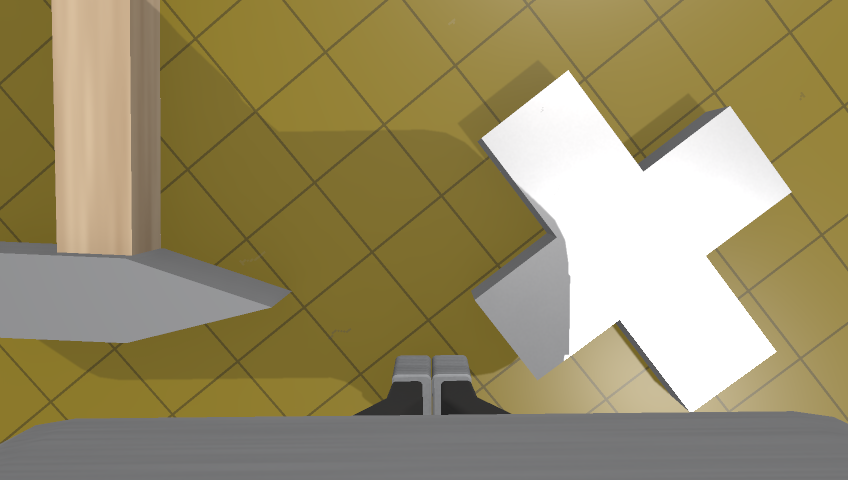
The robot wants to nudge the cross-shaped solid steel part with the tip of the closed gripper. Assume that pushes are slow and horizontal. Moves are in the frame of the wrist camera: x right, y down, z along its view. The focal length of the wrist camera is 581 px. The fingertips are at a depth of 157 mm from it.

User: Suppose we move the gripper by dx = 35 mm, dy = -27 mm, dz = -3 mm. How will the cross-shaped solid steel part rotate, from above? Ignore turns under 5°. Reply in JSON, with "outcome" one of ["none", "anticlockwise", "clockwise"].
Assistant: {"outcome": "none"}
